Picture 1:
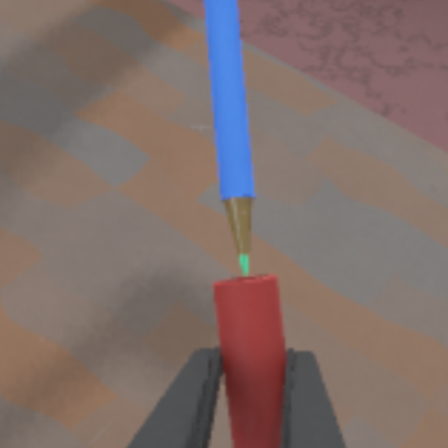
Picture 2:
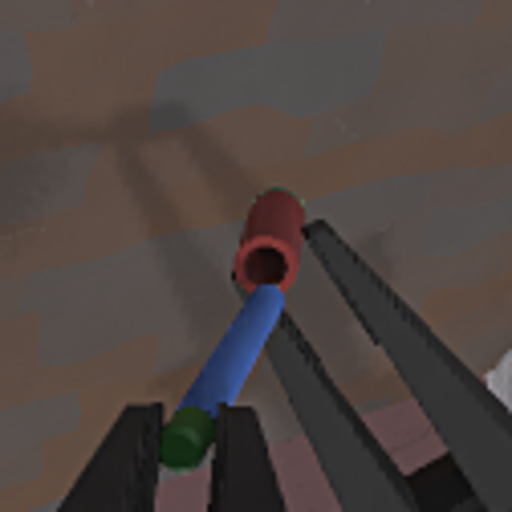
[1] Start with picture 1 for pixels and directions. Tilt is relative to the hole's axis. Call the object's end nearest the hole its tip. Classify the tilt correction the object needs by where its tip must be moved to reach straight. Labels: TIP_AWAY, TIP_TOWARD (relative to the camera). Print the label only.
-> TIP_AWAY
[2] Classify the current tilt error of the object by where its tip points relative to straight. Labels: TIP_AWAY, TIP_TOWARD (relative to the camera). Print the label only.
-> TIP_TOWARD
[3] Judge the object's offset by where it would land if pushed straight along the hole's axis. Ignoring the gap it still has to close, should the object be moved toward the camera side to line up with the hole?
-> No
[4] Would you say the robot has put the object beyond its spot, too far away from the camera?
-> No
